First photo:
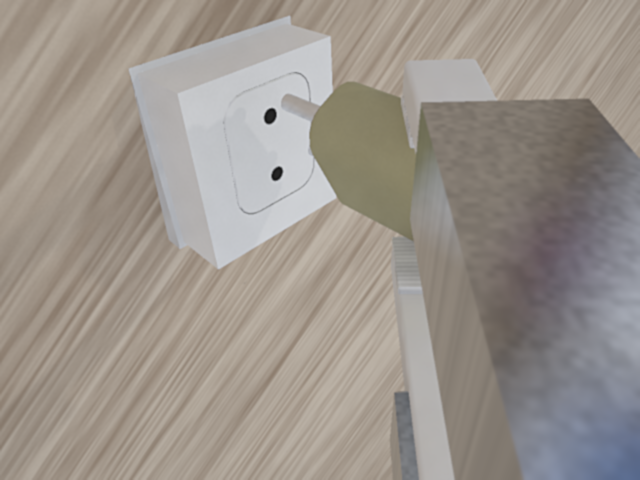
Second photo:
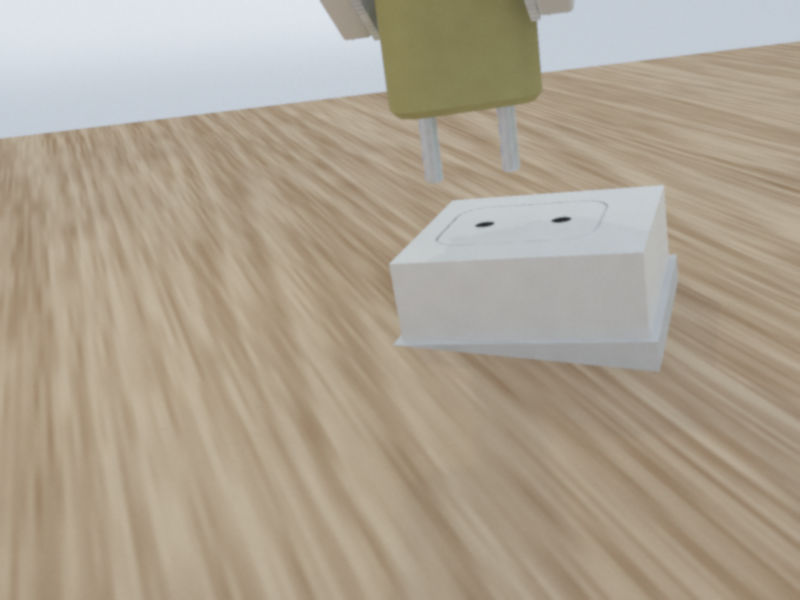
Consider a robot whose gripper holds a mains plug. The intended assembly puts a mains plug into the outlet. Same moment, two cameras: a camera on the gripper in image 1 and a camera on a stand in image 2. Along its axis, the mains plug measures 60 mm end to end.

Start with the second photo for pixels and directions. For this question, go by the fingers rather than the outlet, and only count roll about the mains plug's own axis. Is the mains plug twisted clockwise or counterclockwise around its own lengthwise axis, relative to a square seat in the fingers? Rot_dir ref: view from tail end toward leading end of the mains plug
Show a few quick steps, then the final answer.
Across its leading end, its midline runs from (426, 182) to (519, 168)
Square in the fingers, that would run from (428, 178) to (520, 173)
So it's rolled about 27° counterclockwise
Answer: Counterclockwise
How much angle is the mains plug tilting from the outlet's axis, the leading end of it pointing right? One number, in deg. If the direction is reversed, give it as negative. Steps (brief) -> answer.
Leading end at (473, 175)
30 mm back along its center line: (459, 48)
If it were straight, that would be at (455, 49)
The difference has a component of 4.4 px right
At about 4.34 px/mm, that's 4.4 / 4.34 = 1.0 mm
Its tail end leans asin(1.0 / 30) = 2° that way, so its leading end points left
Answer: -2
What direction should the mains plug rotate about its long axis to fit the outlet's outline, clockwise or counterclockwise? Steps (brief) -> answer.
Across its leading end, its midline runs from (426, 182) to (519, 168)
Matched to the outlet, that would run from (428, 178) to (520, 173)
So it's rolled about 27° counterclockwise
Answer: Clockwise
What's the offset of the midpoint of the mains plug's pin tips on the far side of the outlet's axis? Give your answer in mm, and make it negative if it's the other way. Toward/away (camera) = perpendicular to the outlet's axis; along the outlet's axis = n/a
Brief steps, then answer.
The second photo: leading end at (473, 175), outlet at (522, 222)
The first photo: leading end at (299, 125), outlet at (273, 146)
Let g be the gap along the axis, d the offset away from the second photo's camera, and s the offset to the right in the second photo
s ≈ -10.3 mm
In the second photo it looks 12.7 mm out along the axis: 0.96 g + 0.28 d + 0.01 s = 12.7
In the first photo it looks -7.9 mm across the axis (down is positive): -0.85 d + 0.52 s = -7.9
Solving: g = 12.5 mm, d = 3.0 mm
Answer: +3.0
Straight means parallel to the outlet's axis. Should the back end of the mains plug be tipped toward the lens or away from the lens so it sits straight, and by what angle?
Toward the lens, 2°
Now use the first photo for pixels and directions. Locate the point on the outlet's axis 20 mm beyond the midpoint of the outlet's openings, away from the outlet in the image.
(321, 170)
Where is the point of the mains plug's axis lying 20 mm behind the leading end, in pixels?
(356, 151)
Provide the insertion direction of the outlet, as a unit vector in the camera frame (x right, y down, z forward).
[-0.69, -0.43, 0.58]
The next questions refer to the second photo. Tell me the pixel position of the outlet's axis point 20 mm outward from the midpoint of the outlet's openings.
(512, 140)
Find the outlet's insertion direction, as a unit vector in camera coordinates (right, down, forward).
[0.16, 0.93, 0.34]
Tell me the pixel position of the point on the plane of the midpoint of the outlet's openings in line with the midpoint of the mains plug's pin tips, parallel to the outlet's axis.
(480, 224)
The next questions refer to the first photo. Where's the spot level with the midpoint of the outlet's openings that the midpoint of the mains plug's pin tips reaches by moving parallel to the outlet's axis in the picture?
(269, 112)
